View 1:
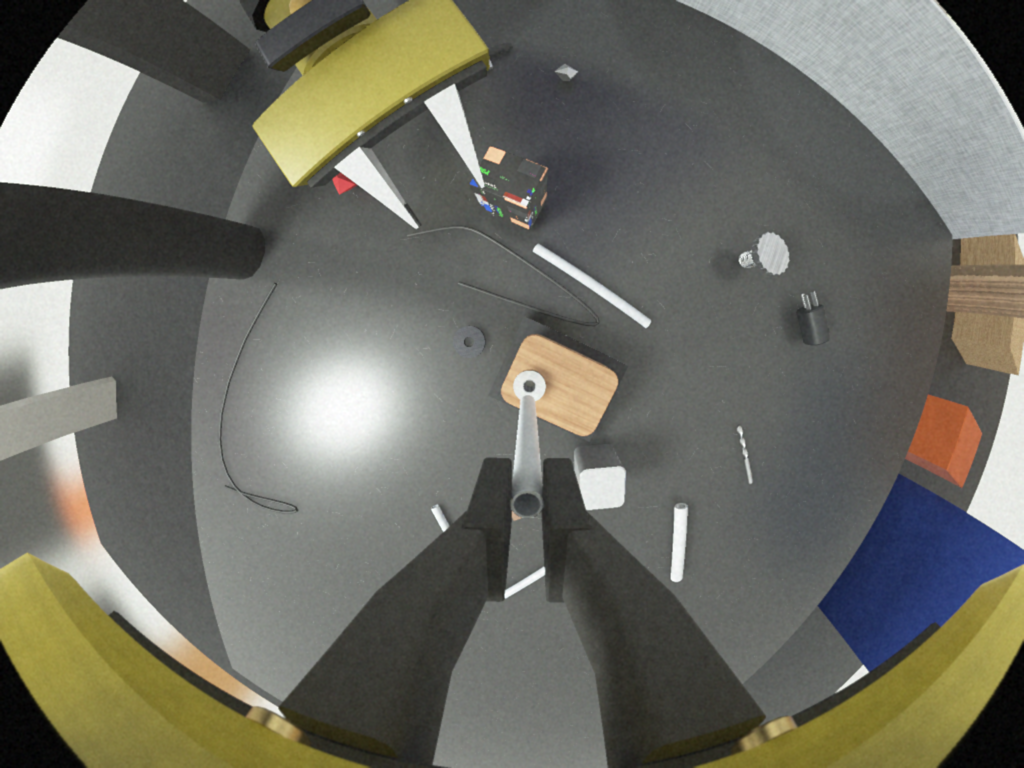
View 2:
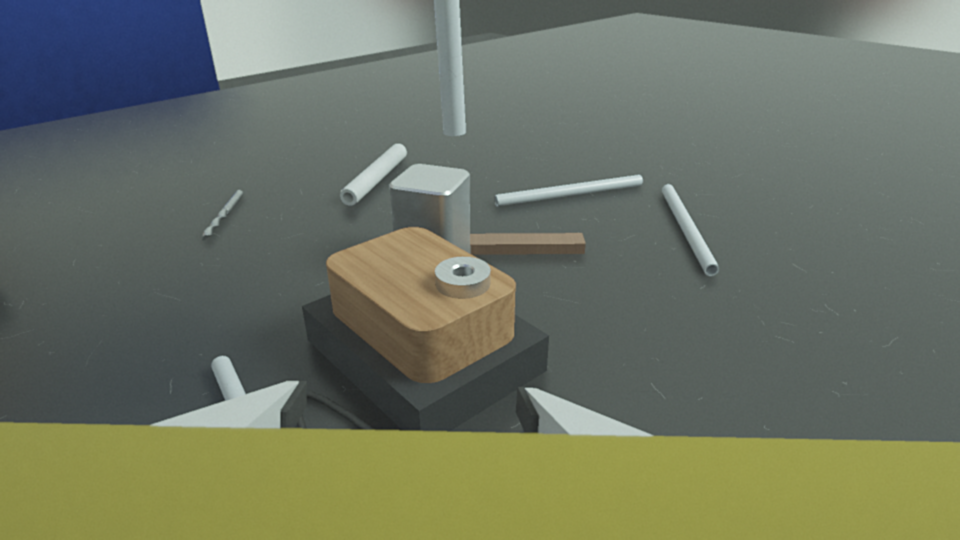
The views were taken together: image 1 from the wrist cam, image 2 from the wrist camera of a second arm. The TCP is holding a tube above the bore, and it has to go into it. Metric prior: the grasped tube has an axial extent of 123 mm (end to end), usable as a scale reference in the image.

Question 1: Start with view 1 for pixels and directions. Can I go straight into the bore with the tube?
No. Shift the tube 0.10 cm to the left and 0.28 cm toward the bottom of the picture. Then slide it straight in.
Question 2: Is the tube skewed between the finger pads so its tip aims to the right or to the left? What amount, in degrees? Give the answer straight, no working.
0.0°
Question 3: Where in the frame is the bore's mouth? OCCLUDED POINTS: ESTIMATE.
(529, 386)
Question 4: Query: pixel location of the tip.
(527, 402)
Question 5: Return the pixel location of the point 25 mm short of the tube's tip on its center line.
(527, 412)
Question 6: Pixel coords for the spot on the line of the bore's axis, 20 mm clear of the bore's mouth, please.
(528, 391)
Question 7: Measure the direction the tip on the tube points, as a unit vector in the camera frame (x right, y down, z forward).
[0.04, -0.17, 0.99]
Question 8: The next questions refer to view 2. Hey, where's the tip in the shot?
(454, 132)
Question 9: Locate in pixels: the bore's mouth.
(462, 270)
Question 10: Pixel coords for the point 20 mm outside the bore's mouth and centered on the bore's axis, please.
(461, 229)
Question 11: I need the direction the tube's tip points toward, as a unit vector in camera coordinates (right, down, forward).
[0.04, 0.86, 0.51]
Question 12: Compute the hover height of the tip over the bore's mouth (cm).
6.34 cm
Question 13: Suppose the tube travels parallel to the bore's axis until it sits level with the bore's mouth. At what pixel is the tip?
(457, 272)
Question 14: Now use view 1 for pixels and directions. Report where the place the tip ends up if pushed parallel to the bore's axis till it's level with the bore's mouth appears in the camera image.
(530, 383)
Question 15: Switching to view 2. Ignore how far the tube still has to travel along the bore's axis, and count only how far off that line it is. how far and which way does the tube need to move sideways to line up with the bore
2.1 mm right
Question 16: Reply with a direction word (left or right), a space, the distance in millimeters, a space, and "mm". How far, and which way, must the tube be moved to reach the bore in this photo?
right 2.1 mm
